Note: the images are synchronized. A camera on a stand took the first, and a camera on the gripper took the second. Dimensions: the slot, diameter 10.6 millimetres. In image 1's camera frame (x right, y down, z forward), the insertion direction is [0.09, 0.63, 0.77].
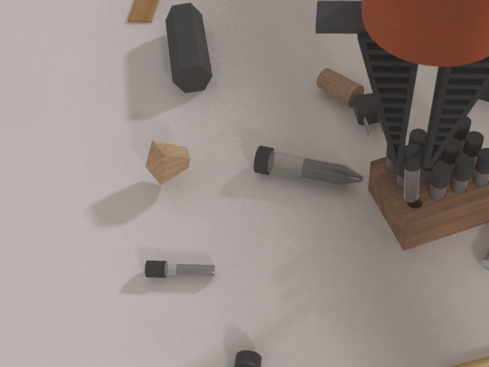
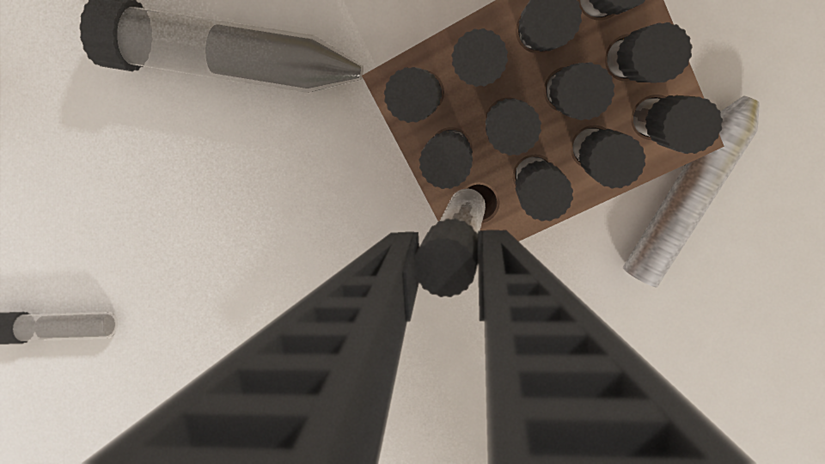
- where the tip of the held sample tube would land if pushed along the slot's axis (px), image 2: (467, 201)
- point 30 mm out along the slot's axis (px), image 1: (419, 174)
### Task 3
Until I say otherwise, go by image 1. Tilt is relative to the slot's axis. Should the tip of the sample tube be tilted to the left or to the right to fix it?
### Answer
The tip should be tilted to the left.
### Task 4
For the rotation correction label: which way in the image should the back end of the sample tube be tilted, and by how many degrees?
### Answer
Right, 3.9°
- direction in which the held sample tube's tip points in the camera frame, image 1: [0.16, 0.61, 0.78]
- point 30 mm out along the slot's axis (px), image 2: (478, 229)
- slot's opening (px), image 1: (414, 201)
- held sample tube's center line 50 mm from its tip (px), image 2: (444, 266)
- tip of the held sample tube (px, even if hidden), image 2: (467, 205)
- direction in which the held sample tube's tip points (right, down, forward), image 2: [0.18, -0.28, 0.94]
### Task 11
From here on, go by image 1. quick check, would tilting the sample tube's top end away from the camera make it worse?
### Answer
no
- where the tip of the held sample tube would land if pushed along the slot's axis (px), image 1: (410, 201)
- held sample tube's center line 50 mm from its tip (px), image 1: (412, 151)
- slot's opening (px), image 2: (478, 203)
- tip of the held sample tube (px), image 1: (411, 197)
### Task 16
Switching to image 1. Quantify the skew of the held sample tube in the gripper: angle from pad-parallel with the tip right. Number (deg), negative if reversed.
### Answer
4.2
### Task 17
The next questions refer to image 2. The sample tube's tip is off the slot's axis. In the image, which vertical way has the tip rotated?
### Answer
Up
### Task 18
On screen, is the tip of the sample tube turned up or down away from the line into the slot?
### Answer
up
